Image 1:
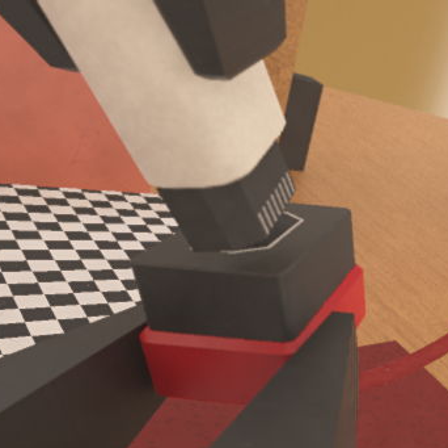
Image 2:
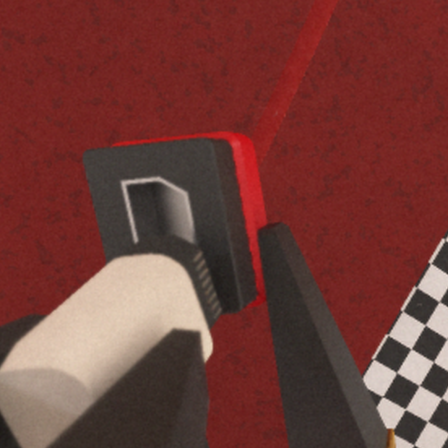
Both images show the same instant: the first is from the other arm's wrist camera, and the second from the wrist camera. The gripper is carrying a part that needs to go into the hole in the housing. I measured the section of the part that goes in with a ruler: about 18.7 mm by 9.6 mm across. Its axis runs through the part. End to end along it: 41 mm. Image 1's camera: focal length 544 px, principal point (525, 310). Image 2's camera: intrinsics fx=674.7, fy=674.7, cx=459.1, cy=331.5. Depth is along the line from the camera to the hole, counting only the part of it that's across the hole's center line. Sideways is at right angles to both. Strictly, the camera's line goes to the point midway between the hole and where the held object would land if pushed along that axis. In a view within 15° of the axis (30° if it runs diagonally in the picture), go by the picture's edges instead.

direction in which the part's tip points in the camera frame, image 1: [0.05, 0.72, 0.70]
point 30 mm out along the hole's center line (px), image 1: (224, 37)
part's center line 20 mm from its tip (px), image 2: (135, 340)

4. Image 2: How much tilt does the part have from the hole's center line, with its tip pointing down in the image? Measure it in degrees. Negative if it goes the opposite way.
-14

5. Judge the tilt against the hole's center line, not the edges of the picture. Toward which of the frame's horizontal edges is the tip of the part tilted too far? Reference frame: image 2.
Toward the top edge
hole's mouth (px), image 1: (255, 230)
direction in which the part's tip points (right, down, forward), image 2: [0.04, -0.51, 0.86]

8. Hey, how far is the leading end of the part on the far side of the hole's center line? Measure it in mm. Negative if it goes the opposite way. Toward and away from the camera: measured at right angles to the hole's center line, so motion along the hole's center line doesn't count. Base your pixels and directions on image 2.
-2.3

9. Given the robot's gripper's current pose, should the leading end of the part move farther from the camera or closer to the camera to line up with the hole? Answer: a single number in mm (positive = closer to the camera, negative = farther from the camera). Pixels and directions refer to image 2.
-2.3
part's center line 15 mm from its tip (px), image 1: (208, 122)
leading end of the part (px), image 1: (252, 215)
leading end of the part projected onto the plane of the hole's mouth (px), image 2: (197, 276)
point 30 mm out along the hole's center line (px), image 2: (83, 255)
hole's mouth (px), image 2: (164, 234)
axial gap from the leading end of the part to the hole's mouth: 6.0 mm
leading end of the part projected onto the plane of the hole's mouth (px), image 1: (258, 251)
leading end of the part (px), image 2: (186, 282)

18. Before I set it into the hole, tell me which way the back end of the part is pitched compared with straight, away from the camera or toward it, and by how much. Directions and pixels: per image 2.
Away from the camera by 10°

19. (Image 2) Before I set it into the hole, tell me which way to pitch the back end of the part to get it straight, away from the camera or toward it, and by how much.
Toward the camera by 10°

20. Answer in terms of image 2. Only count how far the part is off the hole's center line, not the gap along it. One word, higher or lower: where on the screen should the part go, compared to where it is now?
higher

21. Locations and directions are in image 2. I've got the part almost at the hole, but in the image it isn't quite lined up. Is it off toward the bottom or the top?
bottom

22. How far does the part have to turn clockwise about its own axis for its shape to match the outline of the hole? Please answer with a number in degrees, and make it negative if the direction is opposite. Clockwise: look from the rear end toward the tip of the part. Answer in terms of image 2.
1

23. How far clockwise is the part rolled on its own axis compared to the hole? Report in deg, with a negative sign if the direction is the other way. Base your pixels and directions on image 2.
-1

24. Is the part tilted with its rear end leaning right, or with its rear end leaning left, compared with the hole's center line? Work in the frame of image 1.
left

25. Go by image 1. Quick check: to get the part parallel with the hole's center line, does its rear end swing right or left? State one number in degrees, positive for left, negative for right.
-13
